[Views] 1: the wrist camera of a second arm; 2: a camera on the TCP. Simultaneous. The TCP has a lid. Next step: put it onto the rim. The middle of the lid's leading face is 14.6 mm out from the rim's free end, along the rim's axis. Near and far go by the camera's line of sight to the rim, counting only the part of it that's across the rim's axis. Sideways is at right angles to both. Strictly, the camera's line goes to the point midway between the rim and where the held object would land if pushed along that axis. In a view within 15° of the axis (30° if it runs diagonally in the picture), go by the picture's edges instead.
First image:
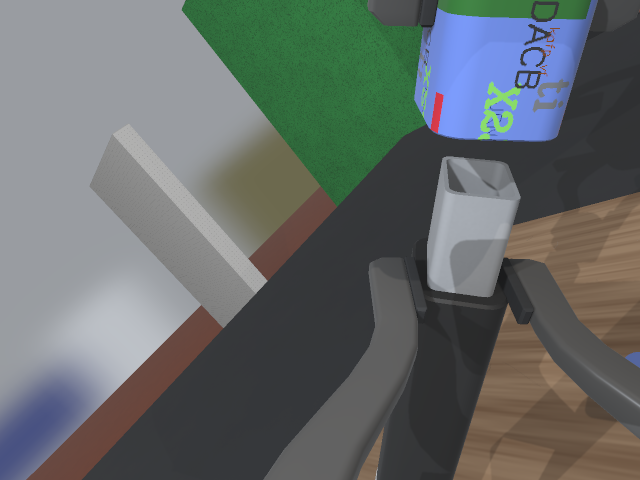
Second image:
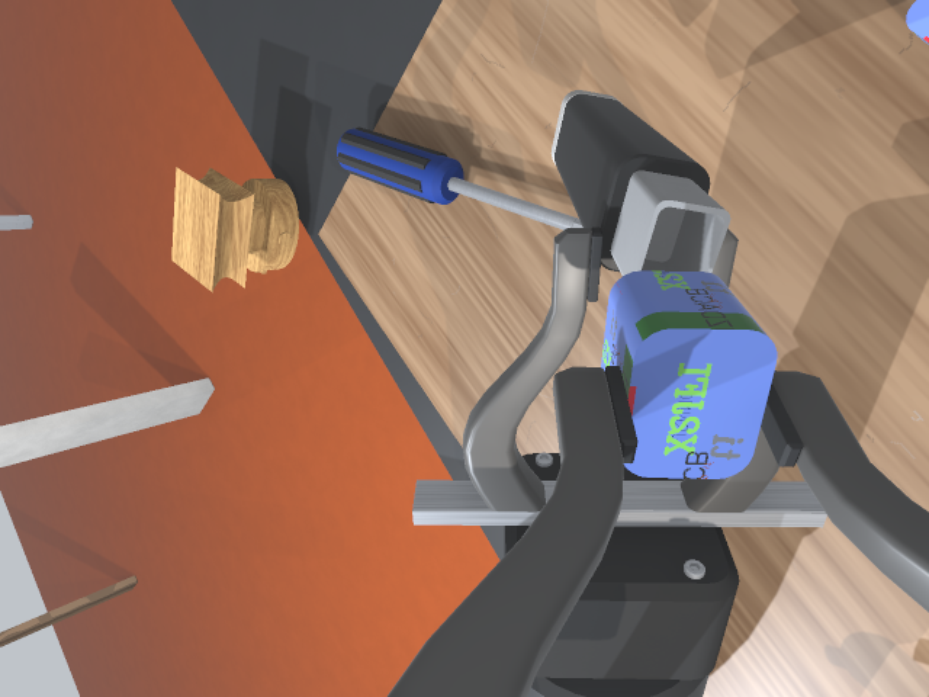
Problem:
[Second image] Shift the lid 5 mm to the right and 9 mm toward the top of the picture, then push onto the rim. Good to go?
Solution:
No. Turn the lid 9° clockwise, as seen from its back end. Then make that move, and slide it straight on.
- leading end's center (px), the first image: (478, 115)
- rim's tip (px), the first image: (478, 176)
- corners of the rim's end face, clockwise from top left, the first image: (442, 155), (506, 161), (522, 201), (445, 193)
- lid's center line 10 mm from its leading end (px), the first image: (491, 50)
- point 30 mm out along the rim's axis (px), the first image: (517, 5)
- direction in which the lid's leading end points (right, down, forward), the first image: [-0.02, 0.85, 0.53]
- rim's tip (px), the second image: (679, 255)
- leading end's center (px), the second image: (660, 339)
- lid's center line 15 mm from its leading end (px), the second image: (684, 385)
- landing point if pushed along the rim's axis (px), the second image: (642, 303)
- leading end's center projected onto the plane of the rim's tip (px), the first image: (461, 196)
